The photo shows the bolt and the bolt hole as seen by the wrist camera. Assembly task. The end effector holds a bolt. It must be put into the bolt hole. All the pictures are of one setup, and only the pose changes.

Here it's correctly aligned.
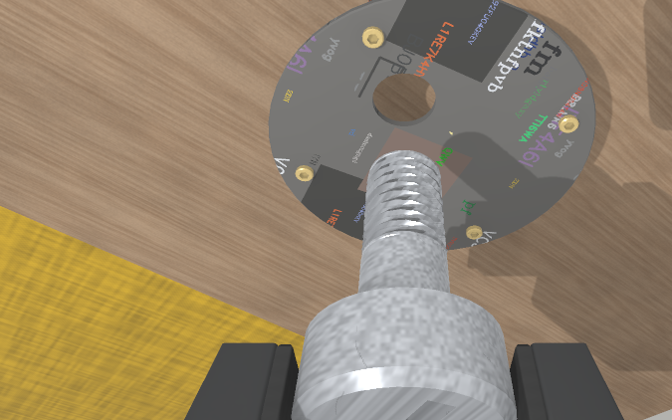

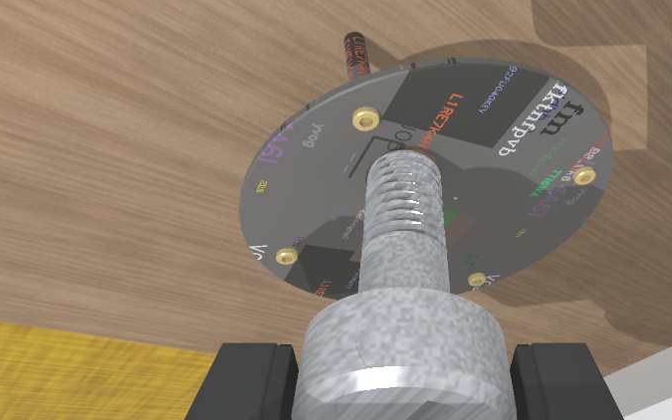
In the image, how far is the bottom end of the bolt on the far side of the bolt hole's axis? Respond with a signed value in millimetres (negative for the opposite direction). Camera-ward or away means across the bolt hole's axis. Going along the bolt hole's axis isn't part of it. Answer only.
-2.7
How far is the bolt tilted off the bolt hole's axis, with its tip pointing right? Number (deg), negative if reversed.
8
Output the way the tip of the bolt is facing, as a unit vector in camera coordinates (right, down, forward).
[0.00, -0.59, 0.81]

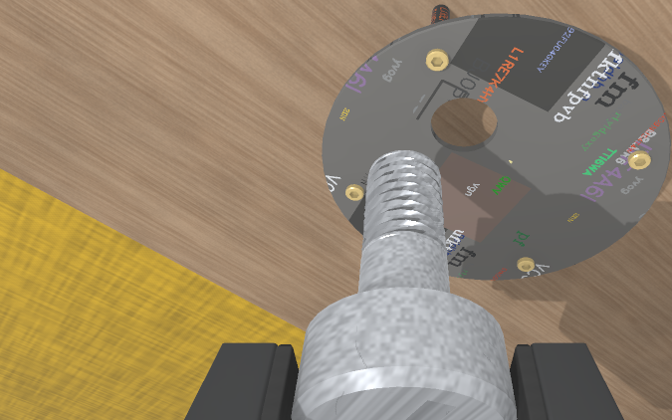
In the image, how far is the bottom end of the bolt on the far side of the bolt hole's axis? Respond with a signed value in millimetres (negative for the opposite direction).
-1.7
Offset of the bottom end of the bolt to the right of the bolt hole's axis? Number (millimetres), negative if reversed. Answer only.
-13.2
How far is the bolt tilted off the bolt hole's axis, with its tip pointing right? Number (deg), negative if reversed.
-5
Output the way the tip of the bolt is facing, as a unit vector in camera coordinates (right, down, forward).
[0.00, -0.59, 0.81]

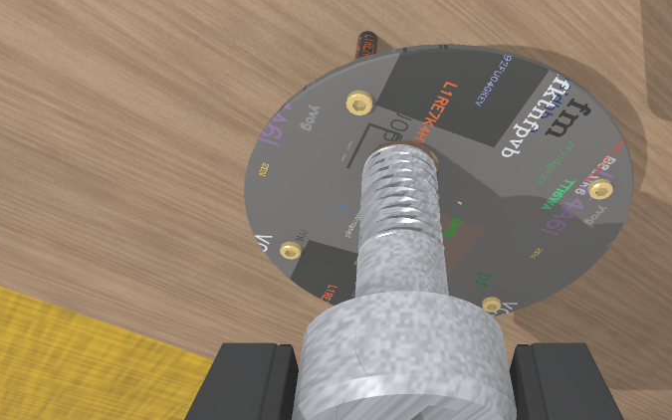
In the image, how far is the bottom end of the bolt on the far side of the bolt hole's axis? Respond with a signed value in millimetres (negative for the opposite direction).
-2.8
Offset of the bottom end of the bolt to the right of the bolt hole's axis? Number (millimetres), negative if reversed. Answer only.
-0.6
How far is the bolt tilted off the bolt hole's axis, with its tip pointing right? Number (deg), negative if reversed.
-1
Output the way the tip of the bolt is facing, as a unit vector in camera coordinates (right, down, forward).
[-0.02, -0.63, 0.78]

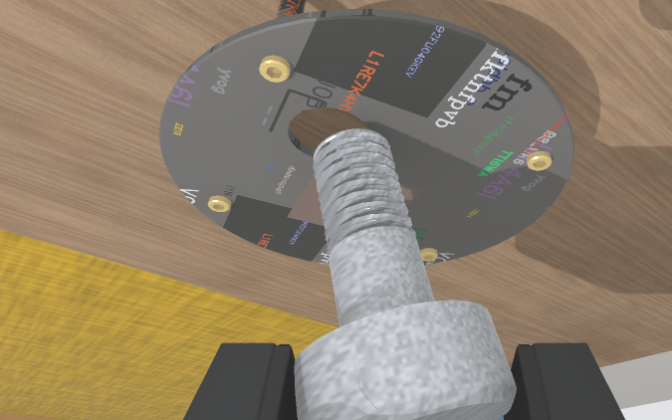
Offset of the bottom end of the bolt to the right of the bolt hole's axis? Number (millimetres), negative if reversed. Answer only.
4.8
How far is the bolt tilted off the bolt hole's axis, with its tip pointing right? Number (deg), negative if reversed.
-14
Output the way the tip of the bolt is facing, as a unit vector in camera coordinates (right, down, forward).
[-0.25, -0.72, 0.65]

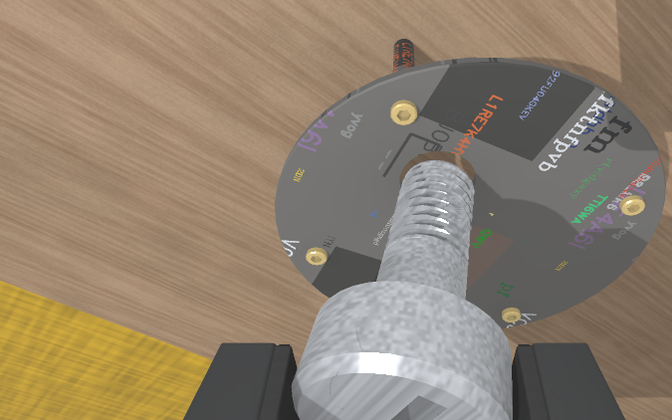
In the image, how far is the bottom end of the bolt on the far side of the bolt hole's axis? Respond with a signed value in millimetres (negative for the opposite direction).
0.2
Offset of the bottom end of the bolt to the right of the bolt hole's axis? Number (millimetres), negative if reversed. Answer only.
0.0
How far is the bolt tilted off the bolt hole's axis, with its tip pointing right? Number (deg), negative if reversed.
9
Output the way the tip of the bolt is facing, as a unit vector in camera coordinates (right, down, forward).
[0.17, -0.53, 0.83]

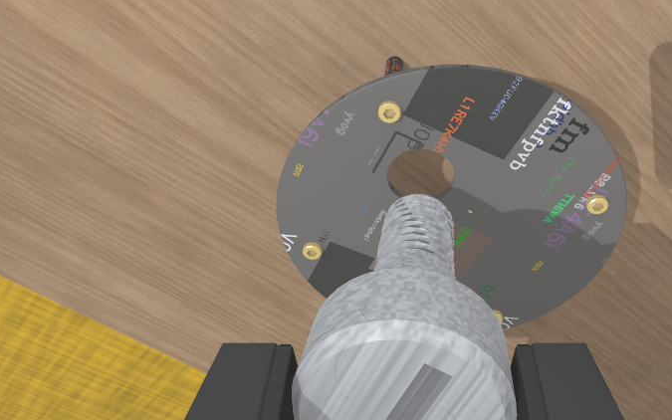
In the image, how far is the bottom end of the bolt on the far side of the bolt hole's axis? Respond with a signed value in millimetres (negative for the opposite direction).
3.1
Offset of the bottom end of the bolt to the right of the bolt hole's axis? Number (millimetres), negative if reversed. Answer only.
-0.5
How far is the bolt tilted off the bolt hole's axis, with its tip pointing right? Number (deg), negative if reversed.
3
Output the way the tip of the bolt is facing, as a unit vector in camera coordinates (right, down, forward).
[0.07, -0.32, 0.94]

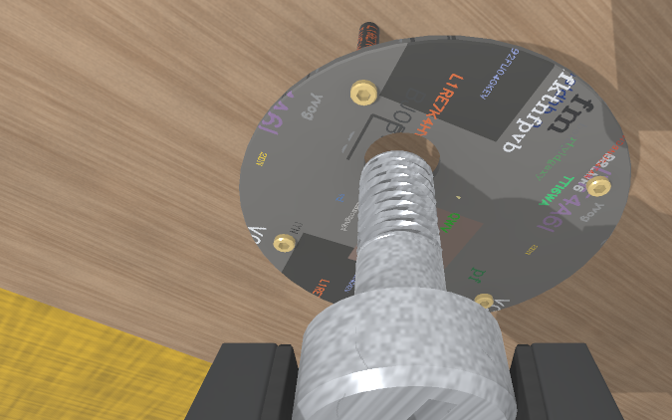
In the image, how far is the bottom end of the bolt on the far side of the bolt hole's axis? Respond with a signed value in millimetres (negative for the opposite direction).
1.3
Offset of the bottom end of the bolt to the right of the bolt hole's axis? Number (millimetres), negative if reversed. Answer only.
-1.3
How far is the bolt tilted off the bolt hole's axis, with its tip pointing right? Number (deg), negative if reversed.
-1
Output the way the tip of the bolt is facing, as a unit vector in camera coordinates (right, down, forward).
[-0.04, -0.59, 0.81]
